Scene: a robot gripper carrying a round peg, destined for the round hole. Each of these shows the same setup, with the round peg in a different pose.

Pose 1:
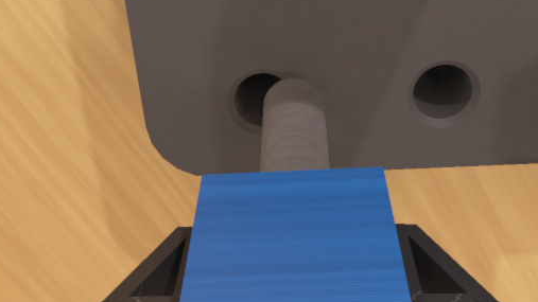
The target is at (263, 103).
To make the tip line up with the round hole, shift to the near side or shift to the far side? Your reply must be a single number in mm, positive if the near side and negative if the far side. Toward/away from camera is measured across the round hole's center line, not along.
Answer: -2
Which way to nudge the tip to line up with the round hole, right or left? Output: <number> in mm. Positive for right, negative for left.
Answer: -5
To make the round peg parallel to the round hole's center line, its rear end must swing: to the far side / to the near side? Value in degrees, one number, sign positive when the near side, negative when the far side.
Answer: 0
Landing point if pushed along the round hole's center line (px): (293, 92)
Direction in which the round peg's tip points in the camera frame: [0.00, -0.54, 0.84]

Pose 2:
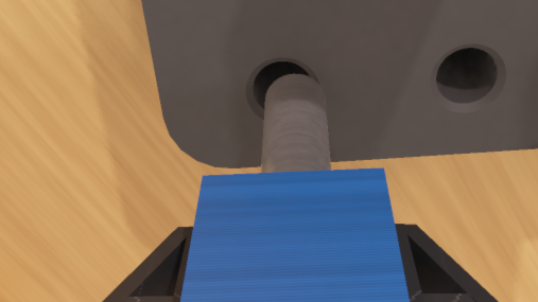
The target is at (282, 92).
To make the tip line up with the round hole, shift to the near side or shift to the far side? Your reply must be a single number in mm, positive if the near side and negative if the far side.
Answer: 0
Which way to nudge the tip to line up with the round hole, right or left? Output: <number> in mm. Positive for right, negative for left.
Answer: -2
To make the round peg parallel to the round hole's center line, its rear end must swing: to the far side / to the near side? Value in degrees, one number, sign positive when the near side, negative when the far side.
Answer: 0
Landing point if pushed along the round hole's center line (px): (295, 91)
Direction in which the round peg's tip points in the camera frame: [0.01, -0.56, 0.83]

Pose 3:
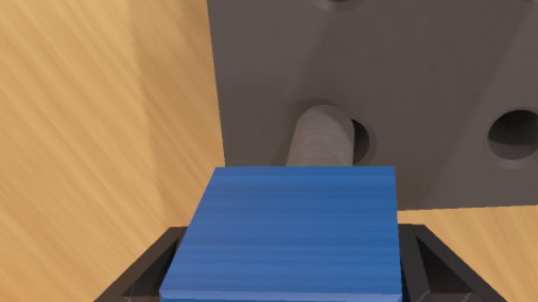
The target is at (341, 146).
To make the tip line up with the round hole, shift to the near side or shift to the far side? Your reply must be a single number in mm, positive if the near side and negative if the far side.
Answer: -6
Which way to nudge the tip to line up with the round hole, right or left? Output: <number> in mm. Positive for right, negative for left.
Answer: 3
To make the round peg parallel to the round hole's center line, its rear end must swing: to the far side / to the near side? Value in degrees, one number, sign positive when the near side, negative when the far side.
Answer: -9
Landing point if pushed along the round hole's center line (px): (324, 120)
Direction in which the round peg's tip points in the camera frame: [0.10, -0.43, 0.90]

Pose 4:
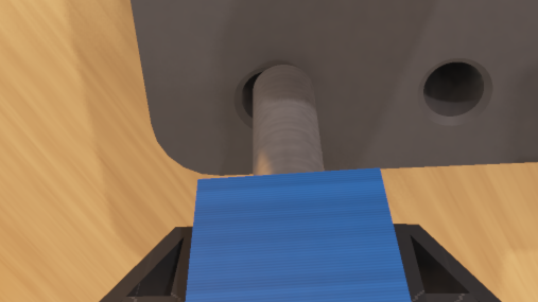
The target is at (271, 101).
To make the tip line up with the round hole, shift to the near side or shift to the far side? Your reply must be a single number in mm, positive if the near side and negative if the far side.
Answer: -3
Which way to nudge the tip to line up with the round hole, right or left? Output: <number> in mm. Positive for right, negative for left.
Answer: -2
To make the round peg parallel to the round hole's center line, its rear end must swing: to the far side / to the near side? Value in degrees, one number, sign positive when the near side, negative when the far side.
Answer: 2
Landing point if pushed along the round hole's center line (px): (283, 83)
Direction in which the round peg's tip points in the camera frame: [-0.03, -0.59, 0.81]

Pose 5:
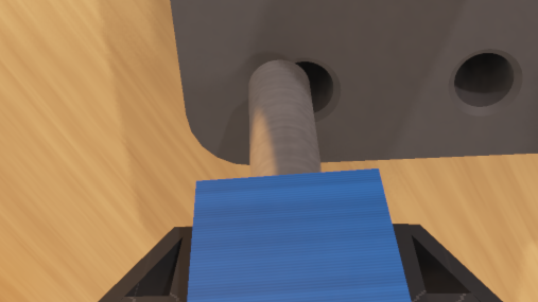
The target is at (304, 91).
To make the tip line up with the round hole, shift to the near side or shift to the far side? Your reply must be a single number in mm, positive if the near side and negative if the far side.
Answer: -4
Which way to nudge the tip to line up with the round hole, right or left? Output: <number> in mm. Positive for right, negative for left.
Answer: 4
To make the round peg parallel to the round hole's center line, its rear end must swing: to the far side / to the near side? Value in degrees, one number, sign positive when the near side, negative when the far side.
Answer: 4
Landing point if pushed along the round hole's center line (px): (279, 70)
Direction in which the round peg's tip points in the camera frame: [-0.04, -0.61, 0.79]

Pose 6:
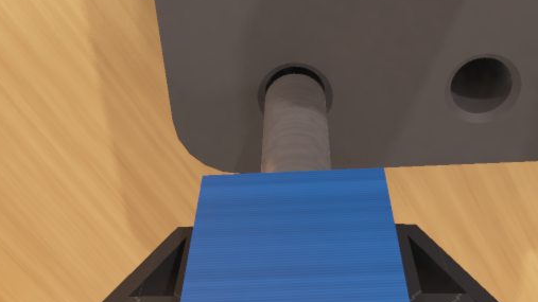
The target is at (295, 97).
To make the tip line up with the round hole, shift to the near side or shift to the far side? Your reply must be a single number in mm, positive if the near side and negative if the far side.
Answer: 0
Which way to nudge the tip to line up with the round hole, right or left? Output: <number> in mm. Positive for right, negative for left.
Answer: 0
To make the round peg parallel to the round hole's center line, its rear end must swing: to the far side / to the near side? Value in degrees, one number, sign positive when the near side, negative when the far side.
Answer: 0
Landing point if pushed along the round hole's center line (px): (295, 97)
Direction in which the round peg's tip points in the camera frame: [0.01, -0.56, 0.83]

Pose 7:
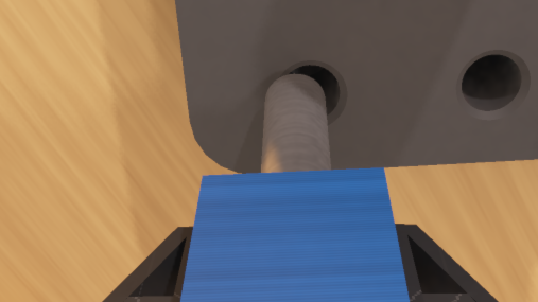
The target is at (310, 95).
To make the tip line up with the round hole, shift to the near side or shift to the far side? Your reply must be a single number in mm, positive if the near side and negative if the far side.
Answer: -1
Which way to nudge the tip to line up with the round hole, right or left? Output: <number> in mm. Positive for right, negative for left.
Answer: 3
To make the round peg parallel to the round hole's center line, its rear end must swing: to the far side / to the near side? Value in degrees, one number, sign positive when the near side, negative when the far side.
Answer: 5
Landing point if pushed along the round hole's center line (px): (294, 92)
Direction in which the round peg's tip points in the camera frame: [0.01, -0.56, 0.83]

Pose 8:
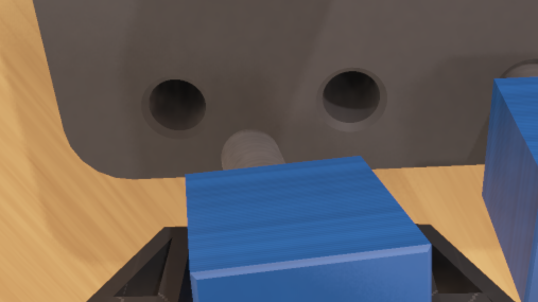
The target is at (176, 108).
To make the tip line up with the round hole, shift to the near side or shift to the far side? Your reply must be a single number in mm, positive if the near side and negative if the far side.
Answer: 2
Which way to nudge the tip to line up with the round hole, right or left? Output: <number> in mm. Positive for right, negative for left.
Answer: -14
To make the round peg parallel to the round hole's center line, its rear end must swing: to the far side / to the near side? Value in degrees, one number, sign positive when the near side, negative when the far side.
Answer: -15
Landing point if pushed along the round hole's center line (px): (251, 131)
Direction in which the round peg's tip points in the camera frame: [-0.13, -0.33, 0.93]
